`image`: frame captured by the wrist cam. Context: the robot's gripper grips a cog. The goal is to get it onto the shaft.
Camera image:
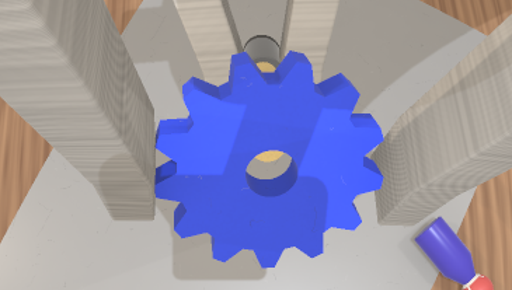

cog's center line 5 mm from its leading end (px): (269, 167)
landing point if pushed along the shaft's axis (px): (264, 113)
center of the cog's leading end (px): (266, 157)
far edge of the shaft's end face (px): (268, 161)
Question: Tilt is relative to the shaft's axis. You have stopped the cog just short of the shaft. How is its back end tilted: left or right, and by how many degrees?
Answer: Right, 7°
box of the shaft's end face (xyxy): [248, 128, 285, 161]
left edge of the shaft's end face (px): (248, 145)
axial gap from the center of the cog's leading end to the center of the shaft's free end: 0.0277 m
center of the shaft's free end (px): (267, 145)
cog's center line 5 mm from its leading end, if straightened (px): (267, 167)
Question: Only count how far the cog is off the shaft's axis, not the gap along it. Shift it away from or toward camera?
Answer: Away
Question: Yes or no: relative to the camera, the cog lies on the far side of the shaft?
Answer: No
